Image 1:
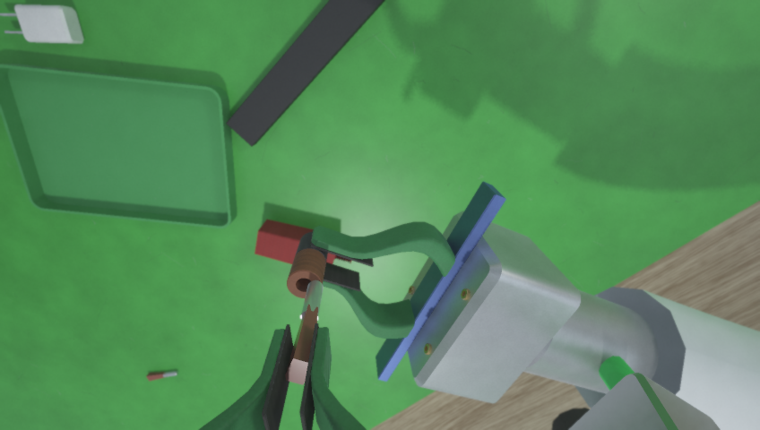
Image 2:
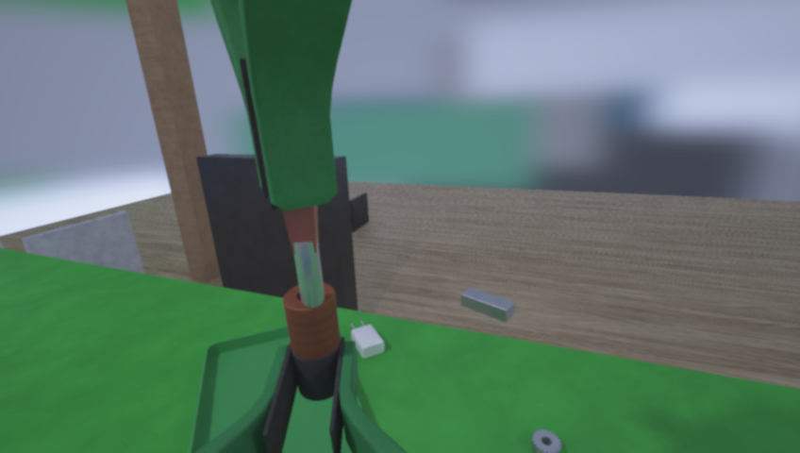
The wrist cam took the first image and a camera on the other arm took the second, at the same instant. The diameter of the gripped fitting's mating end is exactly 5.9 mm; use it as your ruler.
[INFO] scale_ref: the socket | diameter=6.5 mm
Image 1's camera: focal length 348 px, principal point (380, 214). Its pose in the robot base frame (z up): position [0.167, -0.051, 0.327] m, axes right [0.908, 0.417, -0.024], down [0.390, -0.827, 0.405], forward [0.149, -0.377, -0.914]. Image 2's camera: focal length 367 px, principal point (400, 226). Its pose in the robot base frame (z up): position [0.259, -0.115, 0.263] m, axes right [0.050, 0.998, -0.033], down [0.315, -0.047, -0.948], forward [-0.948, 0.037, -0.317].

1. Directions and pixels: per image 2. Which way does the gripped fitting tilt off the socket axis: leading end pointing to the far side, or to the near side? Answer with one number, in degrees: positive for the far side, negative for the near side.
0
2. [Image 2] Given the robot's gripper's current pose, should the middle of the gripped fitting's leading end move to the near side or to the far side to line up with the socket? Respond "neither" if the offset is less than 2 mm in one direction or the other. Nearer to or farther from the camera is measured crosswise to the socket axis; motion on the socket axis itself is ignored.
Far side
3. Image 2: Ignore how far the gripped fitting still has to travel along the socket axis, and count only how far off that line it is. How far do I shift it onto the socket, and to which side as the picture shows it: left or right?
0.8 mm to the left
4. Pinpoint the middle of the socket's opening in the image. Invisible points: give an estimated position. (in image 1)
(304, 285)
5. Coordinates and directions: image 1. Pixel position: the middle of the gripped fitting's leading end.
(315, 285)
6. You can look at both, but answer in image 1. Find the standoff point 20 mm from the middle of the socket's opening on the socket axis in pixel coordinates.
(295, 321)
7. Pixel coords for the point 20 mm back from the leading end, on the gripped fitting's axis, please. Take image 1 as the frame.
(308, 321)
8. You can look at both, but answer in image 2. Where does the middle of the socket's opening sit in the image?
(309, 294)
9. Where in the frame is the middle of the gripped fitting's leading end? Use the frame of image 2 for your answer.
(313, 302)
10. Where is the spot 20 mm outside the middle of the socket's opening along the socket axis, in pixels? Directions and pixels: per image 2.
(299, 225)
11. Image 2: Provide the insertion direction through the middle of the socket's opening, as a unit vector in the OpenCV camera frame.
[0.03, 0.92, 0.38]
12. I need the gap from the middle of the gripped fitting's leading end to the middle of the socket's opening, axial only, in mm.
0.1
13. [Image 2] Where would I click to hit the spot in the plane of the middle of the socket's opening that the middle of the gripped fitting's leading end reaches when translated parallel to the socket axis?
(313, 302)
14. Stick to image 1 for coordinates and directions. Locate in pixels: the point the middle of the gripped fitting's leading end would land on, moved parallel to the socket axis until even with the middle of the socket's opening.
(316, 284)
